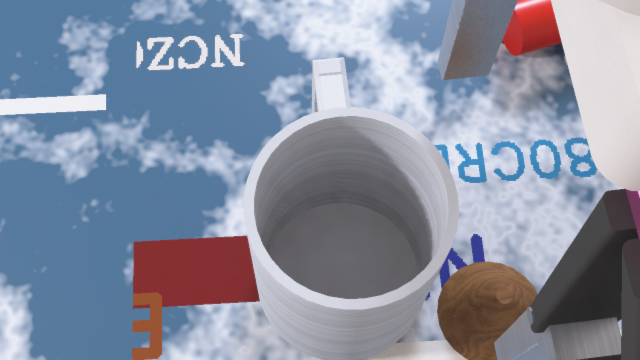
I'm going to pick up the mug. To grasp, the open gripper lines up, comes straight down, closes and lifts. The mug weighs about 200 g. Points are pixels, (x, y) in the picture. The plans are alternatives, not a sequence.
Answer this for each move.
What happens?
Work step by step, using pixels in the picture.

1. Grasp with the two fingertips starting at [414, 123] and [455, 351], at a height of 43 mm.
Way in: clear.
The fingers overlap it by 49 mm from their tips.
They only catch its edge, so the first finger pushes it aside.
Answer: A finger catches its edge, and pushes it aside.

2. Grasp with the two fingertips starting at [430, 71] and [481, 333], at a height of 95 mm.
Way in: clear.
Between the pads: nothing. They close 3 mm short of it.
Answer: The fingers miss it, and close on air.
